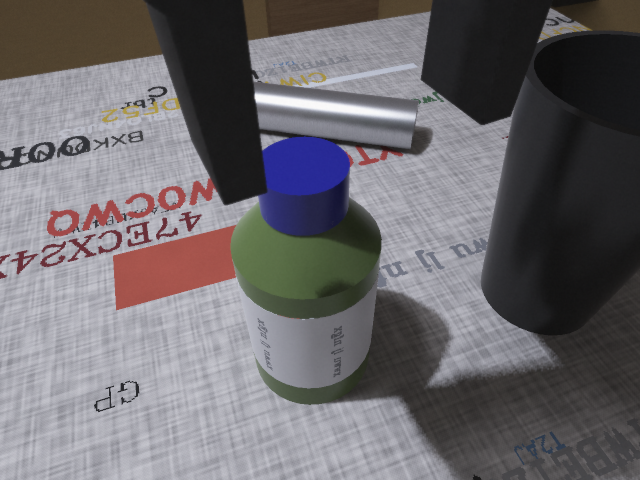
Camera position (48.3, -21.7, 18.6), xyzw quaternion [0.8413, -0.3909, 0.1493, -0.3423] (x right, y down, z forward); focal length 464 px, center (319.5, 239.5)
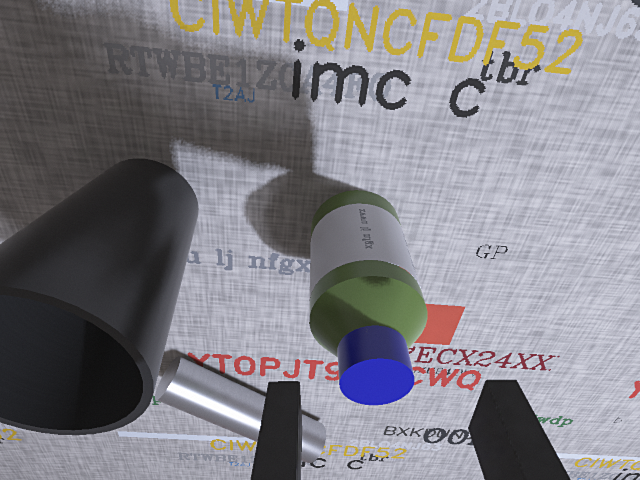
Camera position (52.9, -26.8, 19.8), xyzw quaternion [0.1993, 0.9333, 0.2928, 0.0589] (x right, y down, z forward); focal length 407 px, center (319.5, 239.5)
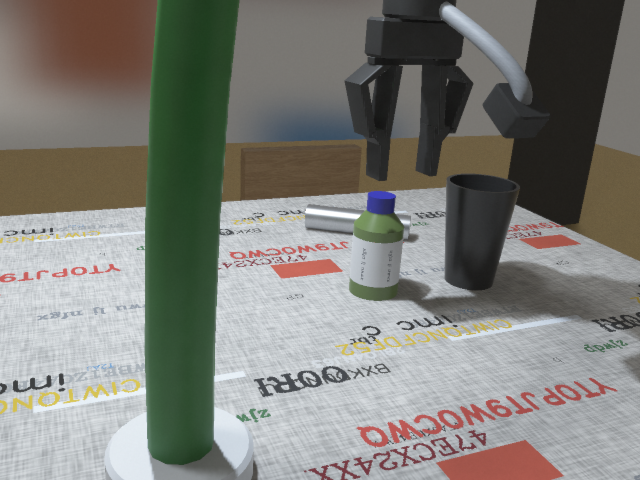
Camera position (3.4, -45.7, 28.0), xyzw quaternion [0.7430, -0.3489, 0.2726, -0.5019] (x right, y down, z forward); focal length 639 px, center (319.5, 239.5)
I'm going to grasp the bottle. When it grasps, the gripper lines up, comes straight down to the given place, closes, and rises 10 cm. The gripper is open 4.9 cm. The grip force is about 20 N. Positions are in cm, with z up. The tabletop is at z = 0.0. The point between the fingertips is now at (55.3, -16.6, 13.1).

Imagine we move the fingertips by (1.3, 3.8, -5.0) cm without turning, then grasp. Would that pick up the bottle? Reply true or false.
true

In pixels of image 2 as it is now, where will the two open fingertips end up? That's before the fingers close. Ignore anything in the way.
(315, 357) and (427, 356)

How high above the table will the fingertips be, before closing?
8.1 cm

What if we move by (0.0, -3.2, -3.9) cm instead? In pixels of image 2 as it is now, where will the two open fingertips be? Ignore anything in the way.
(261, 240) and (415, 239)

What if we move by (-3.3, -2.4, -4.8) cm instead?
(364, 209) and (513, 208)
